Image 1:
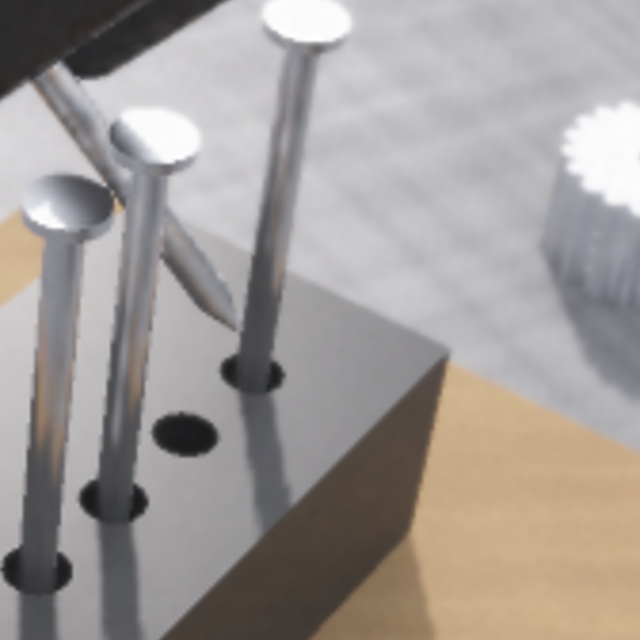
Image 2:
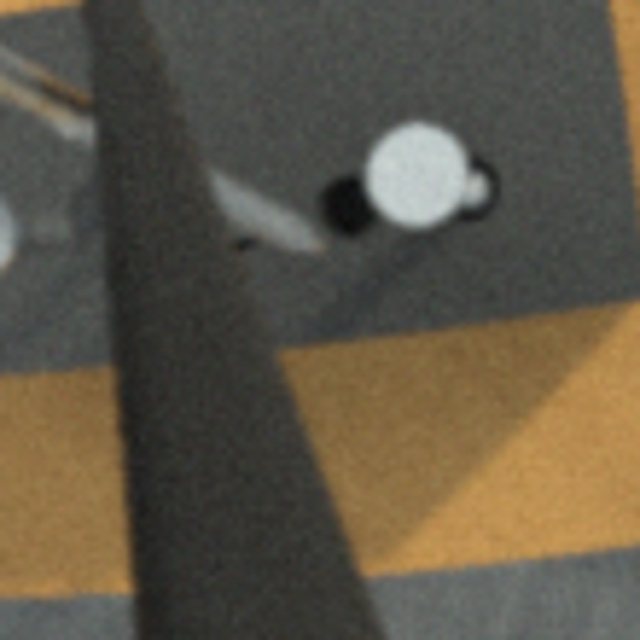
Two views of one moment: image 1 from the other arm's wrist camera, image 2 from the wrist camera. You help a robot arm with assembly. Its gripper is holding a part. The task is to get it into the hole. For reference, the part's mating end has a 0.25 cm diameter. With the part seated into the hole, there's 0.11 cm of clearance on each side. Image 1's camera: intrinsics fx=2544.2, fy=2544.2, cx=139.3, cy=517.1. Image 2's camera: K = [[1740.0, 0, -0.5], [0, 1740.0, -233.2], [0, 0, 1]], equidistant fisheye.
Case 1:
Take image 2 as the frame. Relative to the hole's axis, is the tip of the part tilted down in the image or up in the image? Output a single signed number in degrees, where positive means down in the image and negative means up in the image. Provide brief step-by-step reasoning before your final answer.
Tip at (324, 249)
20 mm back along its center line: (123, 141)
If it were straight, that would be at (261, 251)
The difference has a component of 116.7 px up in the image
At about 17.33 px/mm, that's 116.7 / 17.33 = 6.7 mm
Its rear end leans asin(6.7 / 20) = 20° that way, so its tip points down in the image
=> 20
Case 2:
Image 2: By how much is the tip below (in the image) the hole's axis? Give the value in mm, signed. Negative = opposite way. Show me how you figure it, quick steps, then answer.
Tip at (324, 249), hole at (348, 206)
Gap along the axis ≈ 11.1 mm
Pushed straight in, it lands at (351, 249)
Its miss has a component of 42.1 px down in the image
Scale that way ≈ 13.64 px/mm
Offset = 42.1 / 13.64 = 3.1 mm
=> 3.1
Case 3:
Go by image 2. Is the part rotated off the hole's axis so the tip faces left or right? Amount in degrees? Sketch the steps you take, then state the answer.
Tip at (324, 249)
20 mm back along its center line: (123, 141)
If it were straight, that would be at (261, 251)
The difference has a component of 151.8 px left
At about 16.94 px/mm, that's 151.8 / 16.94 = 9.0 mm
Its rear end leans asin(9.0 / 20) = 27° that way, so its tip points right
=> right, 27°
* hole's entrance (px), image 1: (185, 434)
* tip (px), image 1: (238, 331)
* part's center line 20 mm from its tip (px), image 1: (93, 135)
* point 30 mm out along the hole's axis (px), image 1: (233, 73)
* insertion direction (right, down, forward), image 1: [-0.09, 0.73, 0.68]
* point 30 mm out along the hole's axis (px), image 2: (262, 197)
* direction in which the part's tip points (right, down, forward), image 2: [0.71, 0.49, 0.50]
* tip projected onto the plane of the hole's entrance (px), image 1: (220, 454)
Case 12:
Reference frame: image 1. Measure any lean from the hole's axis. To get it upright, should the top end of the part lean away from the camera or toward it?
away
